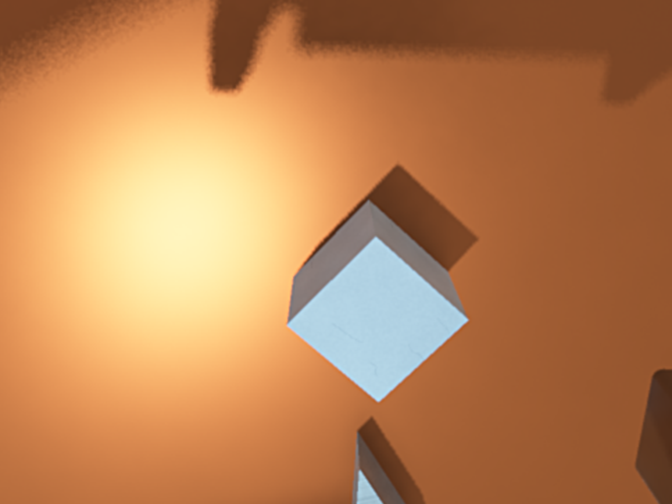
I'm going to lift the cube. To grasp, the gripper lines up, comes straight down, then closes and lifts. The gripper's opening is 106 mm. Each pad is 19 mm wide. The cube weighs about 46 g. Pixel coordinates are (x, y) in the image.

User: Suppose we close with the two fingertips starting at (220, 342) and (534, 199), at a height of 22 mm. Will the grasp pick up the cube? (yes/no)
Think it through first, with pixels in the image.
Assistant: Way in: clear.
The fingers overlap it by 16 mm from their tips.
Width at the pads: 42 mm
Once gripped, the pads press on it about 10° from head-on.
Weight: about 46 g
Center of mass: (373, 296), 9 mm horizontally from the middle of where it's gripped
The pads can hold that.
Answer: yes
